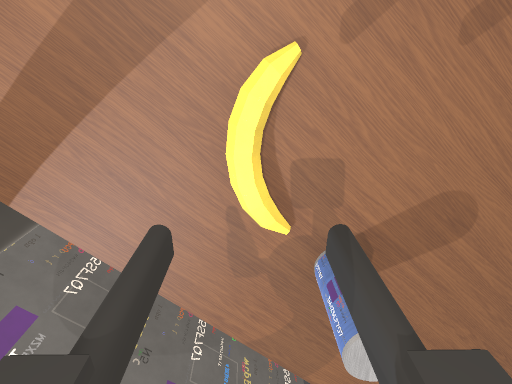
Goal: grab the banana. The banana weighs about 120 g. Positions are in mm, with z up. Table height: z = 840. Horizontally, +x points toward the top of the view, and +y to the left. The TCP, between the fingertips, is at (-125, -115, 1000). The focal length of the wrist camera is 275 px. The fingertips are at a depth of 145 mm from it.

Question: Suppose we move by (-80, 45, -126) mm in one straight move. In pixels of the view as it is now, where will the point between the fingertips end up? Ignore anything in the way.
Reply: (208, 239)

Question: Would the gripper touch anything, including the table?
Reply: No
